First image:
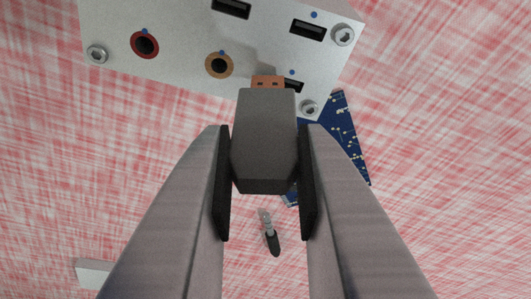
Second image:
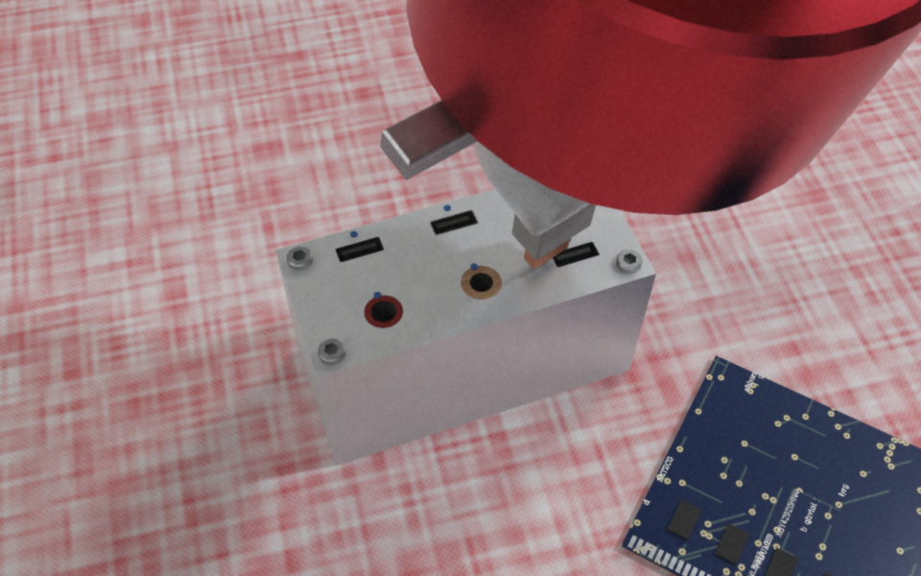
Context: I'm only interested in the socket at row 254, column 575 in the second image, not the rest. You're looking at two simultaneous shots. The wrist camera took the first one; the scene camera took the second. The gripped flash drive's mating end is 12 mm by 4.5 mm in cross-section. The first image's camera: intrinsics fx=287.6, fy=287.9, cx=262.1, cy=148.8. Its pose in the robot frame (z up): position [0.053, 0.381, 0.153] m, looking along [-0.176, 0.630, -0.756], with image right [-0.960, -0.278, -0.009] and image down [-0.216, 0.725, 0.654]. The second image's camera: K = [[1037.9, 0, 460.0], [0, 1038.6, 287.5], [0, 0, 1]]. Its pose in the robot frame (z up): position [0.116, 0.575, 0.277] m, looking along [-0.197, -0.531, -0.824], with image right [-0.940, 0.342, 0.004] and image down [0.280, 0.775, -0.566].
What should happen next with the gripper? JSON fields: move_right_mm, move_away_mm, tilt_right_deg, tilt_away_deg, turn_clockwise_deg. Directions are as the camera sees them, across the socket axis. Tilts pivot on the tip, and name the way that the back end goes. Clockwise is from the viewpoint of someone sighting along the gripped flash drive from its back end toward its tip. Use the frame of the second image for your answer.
{"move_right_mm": 7.8, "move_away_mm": 3.2, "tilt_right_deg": -3, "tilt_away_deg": 6, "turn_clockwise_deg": 17}
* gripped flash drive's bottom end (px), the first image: (267, 80)
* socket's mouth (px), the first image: (287, 84)
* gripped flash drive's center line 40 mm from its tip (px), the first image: (263, 161)
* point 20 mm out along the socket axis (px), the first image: (290, 112)
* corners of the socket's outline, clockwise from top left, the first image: (274, 74), (304, 82), (300, 93), (270, 85)
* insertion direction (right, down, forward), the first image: [0.01, -0.65, 0.76]
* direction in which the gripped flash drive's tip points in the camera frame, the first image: [0.04, -0.73, 0.68]
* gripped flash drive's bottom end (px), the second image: (545, 252)
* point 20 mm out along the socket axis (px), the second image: (582, 207)
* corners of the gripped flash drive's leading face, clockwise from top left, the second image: (523, 258), (558, 235), (568, 247), (533, 270)
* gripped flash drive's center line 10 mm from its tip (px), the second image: (550, 233)
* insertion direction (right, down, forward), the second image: [0.00, 0.57, 0.82]
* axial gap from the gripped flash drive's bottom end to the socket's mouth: 3.1 mm
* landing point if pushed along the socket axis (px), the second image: (545, 259)
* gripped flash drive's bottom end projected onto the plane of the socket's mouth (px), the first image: (267, 76)
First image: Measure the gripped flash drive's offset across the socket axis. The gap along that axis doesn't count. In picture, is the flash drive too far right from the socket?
No
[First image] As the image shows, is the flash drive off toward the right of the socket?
No
